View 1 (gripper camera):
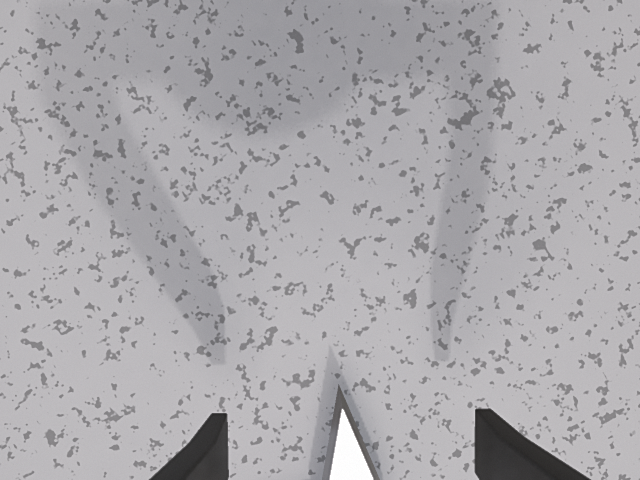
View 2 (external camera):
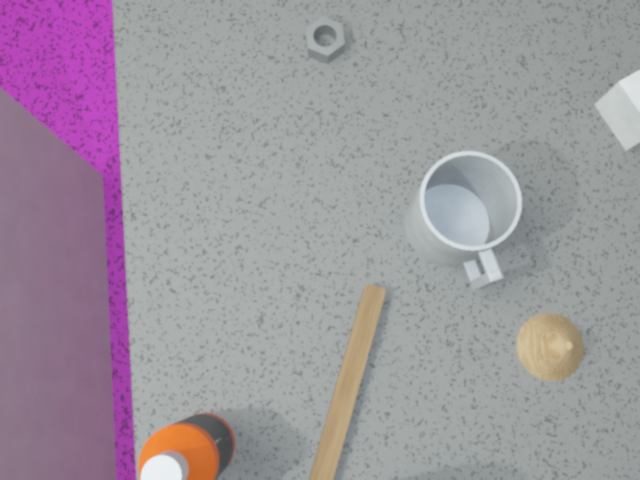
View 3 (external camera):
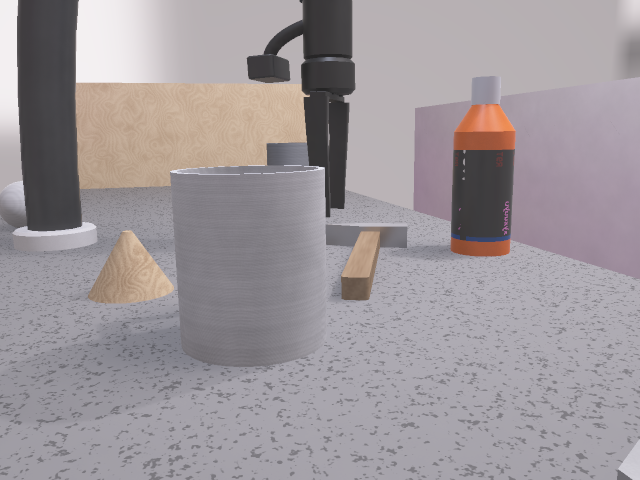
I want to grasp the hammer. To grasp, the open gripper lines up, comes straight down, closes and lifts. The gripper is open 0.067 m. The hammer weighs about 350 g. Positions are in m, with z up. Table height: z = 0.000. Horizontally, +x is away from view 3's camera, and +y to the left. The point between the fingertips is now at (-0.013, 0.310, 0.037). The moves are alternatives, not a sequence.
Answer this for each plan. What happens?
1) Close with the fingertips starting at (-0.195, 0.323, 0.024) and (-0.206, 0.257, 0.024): The fingers miss it, and close on air.
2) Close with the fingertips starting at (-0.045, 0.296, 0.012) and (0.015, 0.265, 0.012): It's held firmly, and lifts cleanly.
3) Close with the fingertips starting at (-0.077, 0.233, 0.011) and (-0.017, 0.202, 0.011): The fingers miss it, and close on air.
